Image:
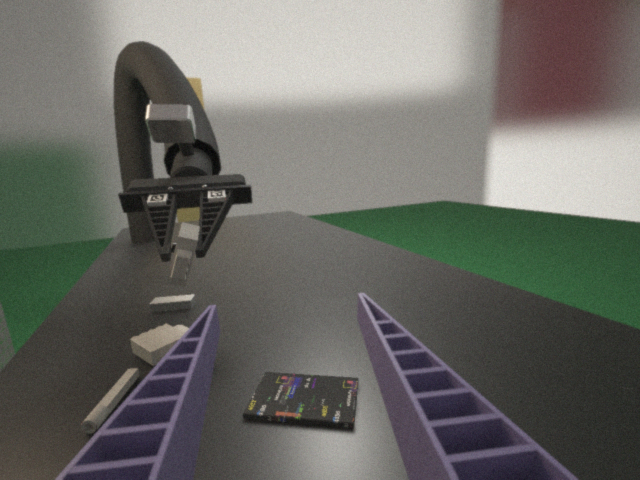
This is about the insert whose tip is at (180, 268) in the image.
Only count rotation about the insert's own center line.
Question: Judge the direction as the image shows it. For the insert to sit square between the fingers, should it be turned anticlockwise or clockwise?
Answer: Anticlockwise
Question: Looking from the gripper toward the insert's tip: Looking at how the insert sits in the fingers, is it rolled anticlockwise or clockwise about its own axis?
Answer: Anticlockwise
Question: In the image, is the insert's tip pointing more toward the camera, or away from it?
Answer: Toward
